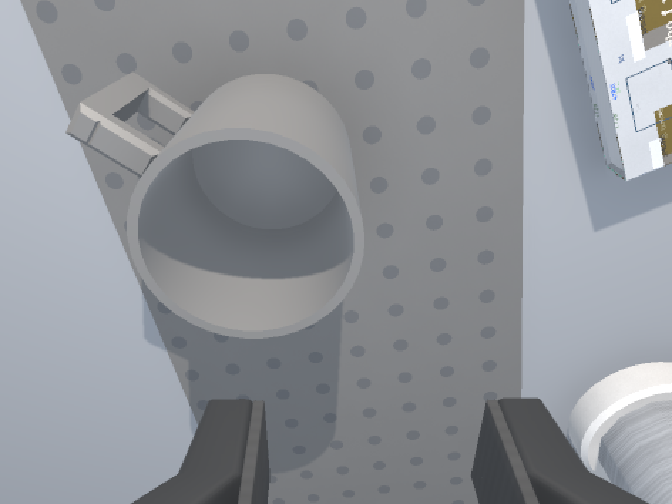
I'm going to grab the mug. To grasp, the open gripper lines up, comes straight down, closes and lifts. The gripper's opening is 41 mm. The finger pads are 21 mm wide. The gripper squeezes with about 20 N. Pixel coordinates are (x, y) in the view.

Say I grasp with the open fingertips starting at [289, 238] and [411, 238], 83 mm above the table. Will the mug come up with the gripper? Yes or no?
Yes
